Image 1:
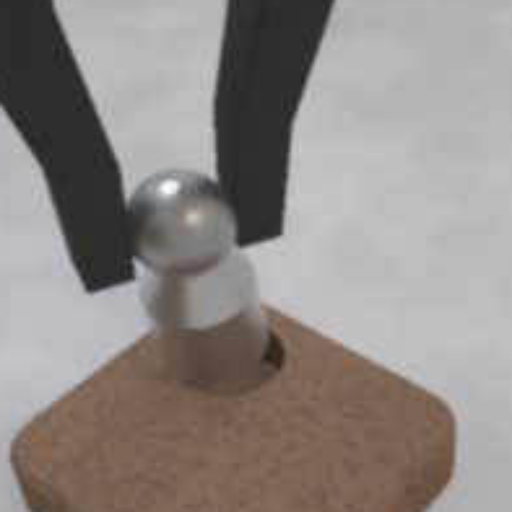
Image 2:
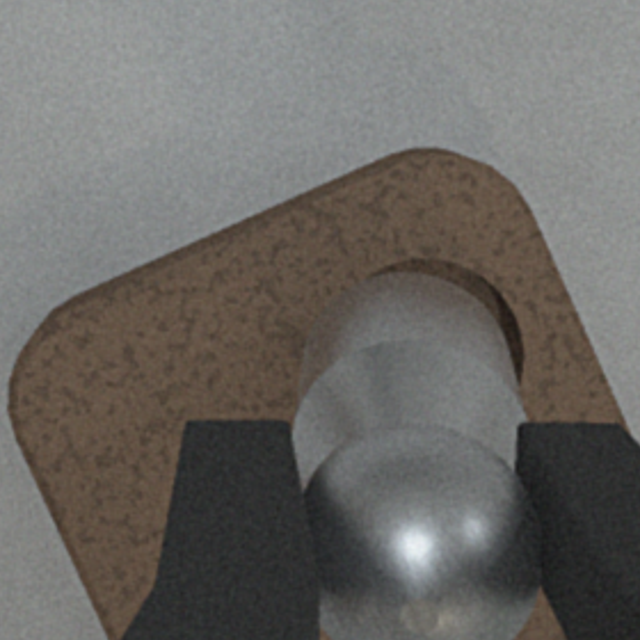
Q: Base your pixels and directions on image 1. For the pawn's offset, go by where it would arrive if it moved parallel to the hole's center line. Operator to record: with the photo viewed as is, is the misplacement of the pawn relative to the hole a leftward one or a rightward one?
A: Leftward

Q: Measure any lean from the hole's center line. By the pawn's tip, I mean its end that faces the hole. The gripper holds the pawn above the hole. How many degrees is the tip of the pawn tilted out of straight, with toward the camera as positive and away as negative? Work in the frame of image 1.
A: -11°

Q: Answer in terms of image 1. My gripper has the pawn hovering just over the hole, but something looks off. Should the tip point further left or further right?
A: Further left.

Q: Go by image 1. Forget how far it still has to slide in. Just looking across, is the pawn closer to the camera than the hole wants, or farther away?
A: closer

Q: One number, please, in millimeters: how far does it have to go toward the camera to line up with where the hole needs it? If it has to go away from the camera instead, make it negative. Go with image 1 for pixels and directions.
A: -0.7 mm
